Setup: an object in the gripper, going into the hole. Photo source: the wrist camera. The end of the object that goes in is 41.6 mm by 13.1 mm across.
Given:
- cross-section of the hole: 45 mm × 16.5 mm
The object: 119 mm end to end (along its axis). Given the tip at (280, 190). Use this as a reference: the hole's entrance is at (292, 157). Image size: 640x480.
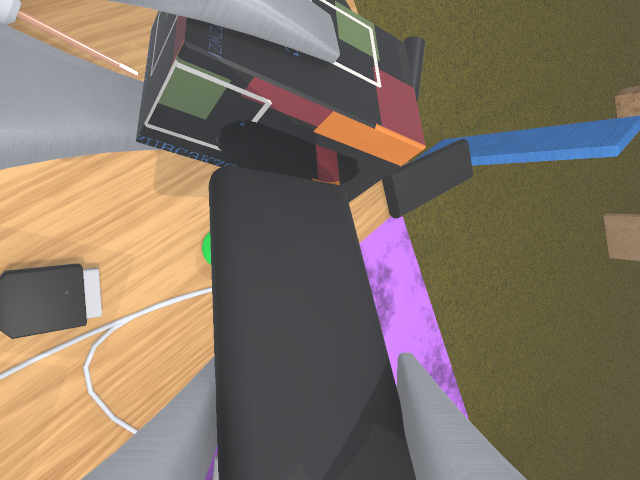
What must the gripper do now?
Tilt the object's back end 5.5 degrees left and 9.2 degrees away from the camera, pivoting on its tip. Twist it 9.3 degrees clockwise, as seen from its back end. Shift the object 4 mm right and 6 mm towards the camera. Then slide it straight in.
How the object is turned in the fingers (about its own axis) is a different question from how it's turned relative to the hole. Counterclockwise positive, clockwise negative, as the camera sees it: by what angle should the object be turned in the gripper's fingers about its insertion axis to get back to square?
25.9°
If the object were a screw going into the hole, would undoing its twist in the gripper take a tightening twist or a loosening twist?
It would take a loosening twist of 25.9 degrees.
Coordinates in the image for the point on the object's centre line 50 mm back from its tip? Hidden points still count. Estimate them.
(305, 352)
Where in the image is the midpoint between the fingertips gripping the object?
(314, 378)
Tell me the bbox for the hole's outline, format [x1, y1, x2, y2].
[215, 120, 359, 185]
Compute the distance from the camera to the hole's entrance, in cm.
13.0 cm
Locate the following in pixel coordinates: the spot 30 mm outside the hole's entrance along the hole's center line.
(297, 251)
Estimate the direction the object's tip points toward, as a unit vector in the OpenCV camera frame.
[-0.16, -0.82, 0.55]
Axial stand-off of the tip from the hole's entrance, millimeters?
7 mm
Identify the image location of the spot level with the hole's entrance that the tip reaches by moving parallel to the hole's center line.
(280, 169)
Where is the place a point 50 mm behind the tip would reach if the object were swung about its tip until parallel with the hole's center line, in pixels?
(285, 363)
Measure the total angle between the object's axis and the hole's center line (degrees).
10.7 degrees
